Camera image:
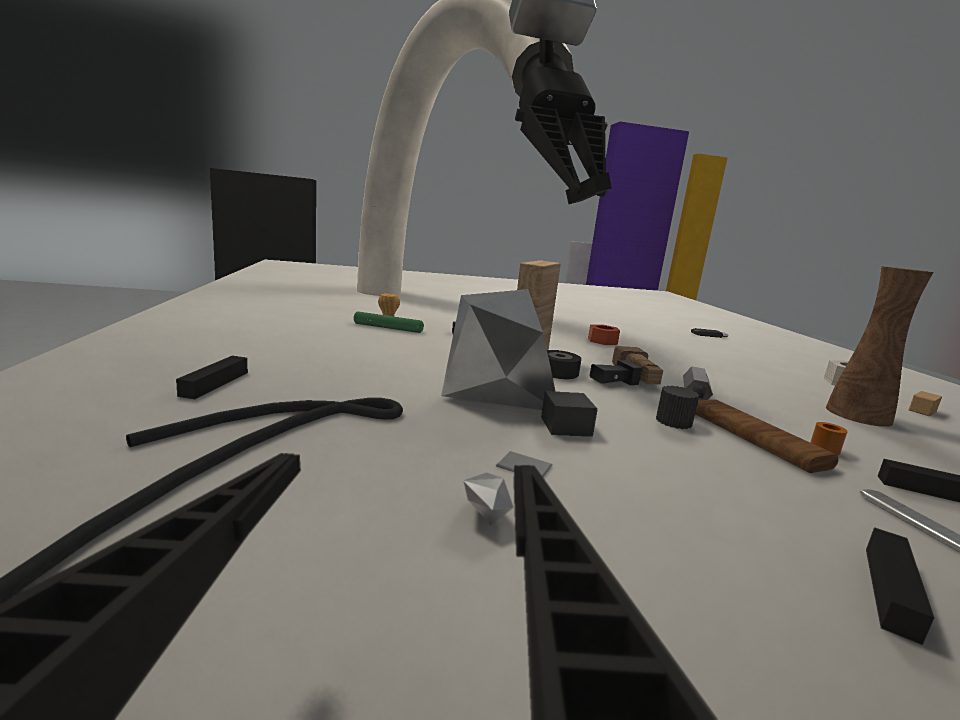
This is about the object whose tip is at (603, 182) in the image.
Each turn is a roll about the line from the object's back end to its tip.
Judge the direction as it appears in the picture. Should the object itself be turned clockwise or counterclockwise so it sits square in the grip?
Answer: Clockwise

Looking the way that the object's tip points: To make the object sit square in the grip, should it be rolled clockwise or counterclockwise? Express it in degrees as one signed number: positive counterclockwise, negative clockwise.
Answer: 19

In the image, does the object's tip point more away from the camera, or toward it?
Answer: Toward
